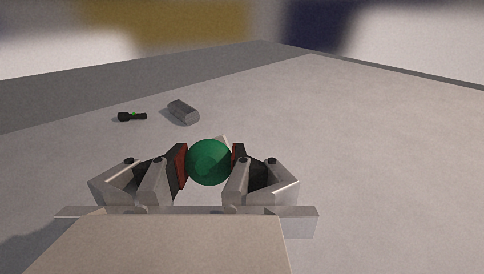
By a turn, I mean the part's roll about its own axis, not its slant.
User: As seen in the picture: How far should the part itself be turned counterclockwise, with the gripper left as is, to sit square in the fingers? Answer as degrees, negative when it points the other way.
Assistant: -22
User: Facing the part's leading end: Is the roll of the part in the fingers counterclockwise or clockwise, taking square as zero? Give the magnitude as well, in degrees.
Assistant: 22° clockwise
